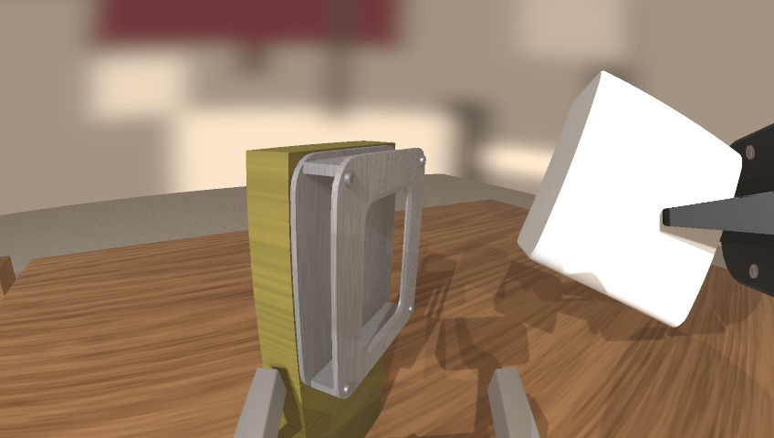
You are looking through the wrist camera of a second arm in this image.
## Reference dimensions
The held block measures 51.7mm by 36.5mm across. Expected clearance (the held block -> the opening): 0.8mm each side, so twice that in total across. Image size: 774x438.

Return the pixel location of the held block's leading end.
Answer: (557, 165)
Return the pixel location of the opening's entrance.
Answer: (388, 267)
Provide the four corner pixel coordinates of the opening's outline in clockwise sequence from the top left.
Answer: (368, 205), (411, 187), (402, 309), (363, 355)
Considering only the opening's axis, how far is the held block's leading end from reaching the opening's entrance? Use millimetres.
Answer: 51.9 mm
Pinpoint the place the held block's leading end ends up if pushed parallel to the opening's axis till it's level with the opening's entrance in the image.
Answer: (385, 147)
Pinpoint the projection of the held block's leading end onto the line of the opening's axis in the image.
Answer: (533, 295)
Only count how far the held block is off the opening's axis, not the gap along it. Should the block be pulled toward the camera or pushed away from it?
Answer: pushed
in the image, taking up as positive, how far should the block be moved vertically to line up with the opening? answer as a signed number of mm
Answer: -39.7 mm
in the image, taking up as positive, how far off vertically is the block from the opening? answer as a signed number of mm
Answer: +39.7 mm
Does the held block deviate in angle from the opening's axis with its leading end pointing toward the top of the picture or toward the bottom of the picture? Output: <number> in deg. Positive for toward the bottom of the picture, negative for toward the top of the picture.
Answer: -16
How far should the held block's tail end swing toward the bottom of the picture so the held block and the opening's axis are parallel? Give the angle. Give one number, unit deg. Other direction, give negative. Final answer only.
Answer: -16
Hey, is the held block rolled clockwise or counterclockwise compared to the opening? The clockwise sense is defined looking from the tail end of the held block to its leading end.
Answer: Clockwise
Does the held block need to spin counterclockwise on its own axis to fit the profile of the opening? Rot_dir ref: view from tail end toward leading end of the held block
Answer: Yes
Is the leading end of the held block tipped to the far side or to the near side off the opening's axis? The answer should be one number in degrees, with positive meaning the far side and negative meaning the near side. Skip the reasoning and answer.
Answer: -8
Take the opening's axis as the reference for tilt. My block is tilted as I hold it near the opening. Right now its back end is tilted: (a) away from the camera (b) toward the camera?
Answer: a
